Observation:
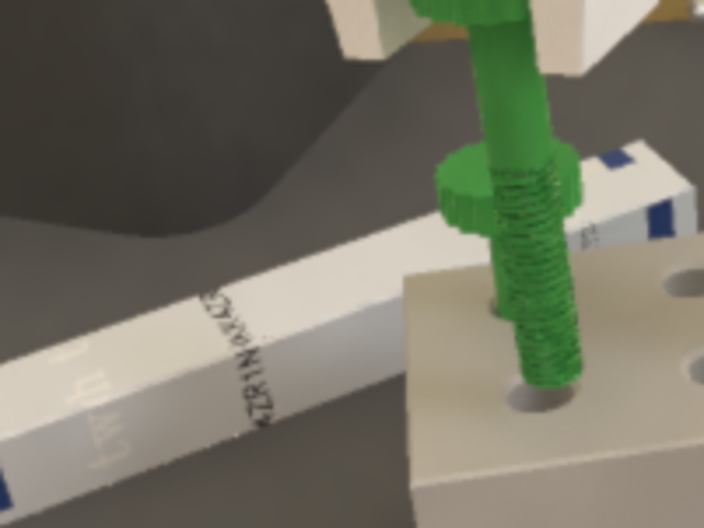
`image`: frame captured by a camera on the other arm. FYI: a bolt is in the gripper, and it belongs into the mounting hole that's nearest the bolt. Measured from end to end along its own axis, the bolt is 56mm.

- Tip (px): (552, 372)
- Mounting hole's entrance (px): (539, 390)
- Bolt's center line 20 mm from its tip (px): (531, 229)
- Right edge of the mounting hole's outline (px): (574, 385)
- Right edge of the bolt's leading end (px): (583, 367)
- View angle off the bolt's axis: 57 degrees
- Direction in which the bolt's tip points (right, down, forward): [0.11, 0.87, 0.48]
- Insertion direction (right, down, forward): [0.10, 0.89, 0.45]
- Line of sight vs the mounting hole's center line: 58 degrees
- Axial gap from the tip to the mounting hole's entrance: 0.49 cm
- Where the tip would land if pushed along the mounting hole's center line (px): (557, 406)
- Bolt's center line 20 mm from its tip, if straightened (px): (533, 227)
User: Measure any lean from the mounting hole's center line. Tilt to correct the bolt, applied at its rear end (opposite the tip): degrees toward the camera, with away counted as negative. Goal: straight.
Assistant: -2°
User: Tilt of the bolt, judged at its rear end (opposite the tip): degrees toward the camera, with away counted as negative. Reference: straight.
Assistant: 2°
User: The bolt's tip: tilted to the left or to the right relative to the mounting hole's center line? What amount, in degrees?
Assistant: 1 degree right
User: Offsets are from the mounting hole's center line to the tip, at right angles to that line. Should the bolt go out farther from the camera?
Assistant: Yes
